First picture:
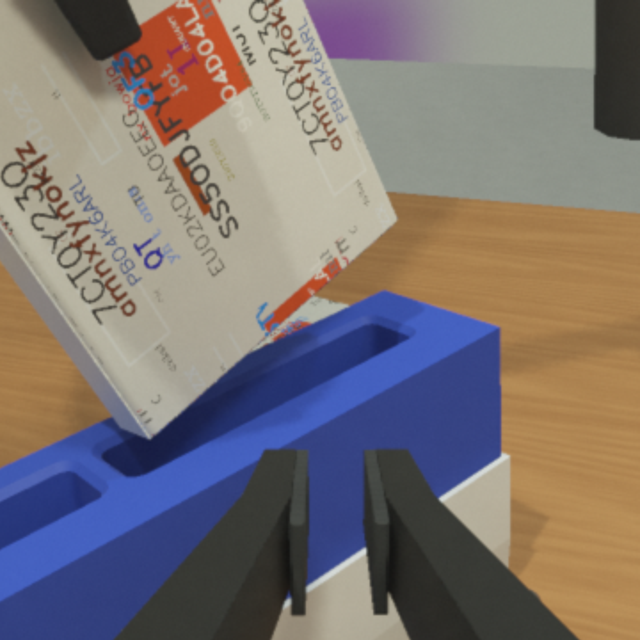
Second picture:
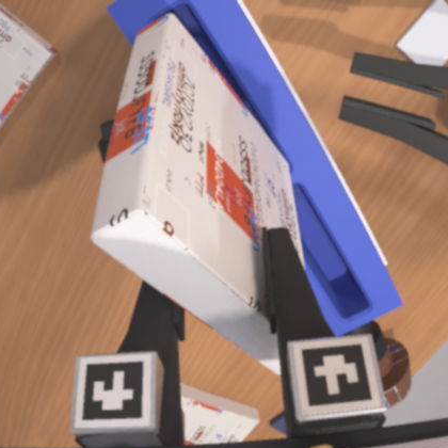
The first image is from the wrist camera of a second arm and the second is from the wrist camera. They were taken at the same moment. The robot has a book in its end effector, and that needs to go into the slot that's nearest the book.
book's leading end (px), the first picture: [267, 317]
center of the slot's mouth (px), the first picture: [266, 385]
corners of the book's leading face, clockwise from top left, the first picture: [120, 426], [361, 219], [399, 219], [151, 438]
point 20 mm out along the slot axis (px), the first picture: [254, 308]
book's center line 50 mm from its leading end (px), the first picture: [154, 115]
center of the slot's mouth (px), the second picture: [223, 100]
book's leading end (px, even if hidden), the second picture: [220, 105]
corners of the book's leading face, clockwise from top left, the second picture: [135, 33], [170, 11], [288, 166], [259, 179]
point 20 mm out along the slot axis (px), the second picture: [223, 114]
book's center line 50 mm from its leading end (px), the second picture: [222, 202]
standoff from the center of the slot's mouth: 17 mm
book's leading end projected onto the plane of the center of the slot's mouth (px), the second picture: [220, 93]
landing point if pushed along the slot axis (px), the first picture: [277, 381]

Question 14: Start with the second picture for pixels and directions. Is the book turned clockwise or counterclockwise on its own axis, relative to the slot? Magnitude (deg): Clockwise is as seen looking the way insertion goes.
counterclockwise, 1 deg

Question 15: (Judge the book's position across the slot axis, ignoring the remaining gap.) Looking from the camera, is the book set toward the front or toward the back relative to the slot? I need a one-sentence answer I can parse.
It is set toward the front.

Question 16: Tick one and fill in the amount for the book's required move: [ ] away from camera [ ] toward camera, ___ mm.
Away from camera, 3 mm

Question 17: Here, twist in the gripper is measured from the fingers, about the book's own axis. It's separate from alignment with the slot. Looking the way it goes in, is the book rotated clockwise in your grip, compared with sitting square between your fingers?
No

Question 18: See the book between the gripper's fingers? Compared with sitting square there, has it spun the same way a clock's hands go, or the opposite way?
It has spun the opposite way to a clock's hands, by 29°.

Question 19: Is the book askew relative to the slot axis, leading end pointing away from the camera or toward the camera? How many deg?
toward, 19 deg

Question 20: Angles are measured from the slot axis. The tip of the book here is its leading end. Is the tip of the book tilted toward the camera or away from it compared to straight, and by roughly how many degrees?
Toward the camera, 19°

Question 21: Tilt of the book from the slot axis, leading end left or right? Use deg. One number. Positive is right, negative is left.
0
